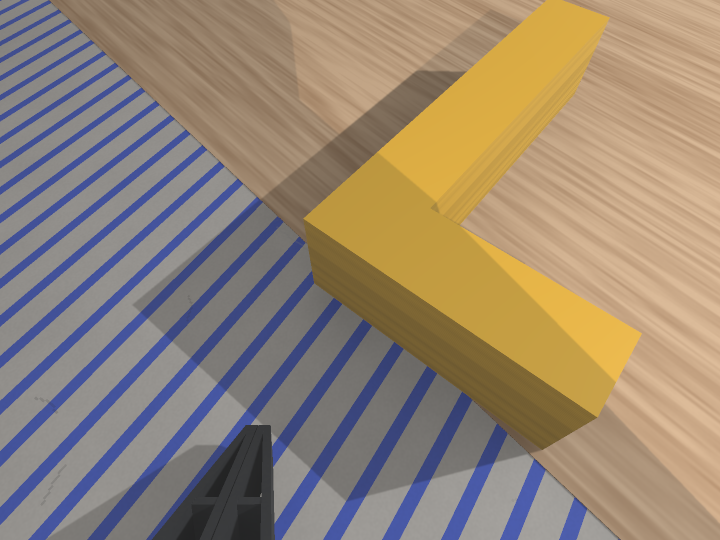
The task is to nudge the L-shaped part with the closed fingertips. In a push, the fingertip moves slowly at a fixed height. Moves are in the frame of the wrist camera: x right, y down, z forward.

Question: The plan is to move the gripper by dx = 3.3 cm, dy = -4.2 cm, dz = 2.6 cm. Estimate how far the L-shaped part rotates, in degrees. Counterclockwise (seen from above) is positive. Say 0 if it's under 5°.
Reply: 0

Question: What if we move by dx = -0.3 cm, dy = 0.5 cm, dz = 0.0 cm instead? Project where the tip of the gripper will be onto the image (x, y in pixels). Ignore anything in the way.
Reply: (247, 466)

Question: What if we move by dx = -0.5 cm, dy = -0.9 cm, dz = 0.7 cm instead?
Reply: (244, 398)

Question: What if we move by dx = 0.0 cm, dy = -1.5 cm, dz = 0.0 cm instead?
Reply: (259, 382)
